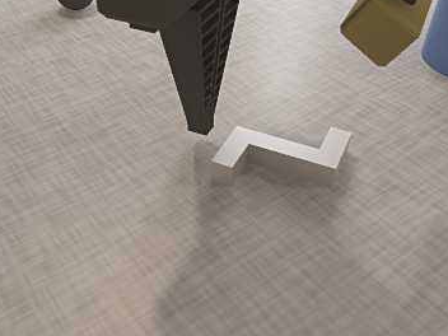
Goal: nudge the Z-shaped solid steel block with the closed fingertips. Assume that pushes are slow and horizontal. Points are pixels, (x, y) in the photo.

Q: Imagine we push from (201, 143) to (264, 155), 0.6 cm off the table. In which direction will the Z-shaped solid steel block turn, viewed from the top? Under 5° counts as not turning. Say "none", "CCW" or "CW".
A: none
